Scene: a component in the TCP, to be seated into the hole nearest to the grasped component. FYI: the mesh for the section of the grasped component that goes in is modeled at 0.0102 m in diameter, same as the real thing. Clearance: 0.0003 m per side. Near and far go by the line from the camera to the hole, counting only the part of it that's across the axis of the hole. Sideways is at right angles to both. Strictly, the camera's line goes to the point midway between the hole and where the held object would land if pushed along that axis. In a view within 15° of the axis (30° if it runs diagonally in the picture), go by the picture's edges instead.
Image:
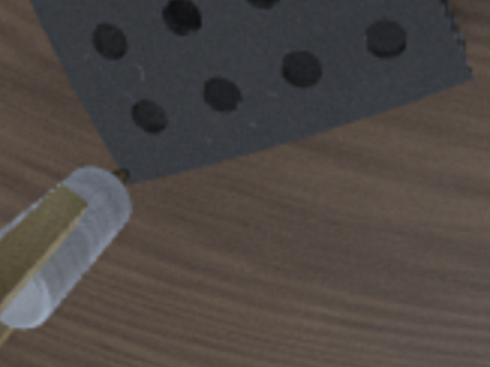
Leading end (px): (125, 172)
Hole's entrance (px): (149, 116)
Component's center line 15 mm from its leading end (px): (105, 191)
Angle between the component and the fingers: 14°
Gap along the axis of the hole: 24.5 mm
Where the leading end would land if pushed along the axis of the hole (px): (155, 126)
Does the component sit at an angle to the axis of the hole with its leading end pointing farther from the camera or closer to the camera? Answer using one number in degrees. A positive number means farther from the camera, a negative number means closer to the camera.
+14
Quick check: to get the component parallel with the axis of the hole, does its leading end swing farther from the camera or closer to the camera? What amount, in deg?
14° closer
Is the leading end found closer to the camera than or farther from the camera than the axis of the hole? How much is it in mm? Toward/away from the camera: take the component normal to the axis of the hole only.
1.5 mm farther
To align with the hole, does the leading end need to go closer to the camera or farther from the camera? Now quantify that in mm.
1.5 mm closer
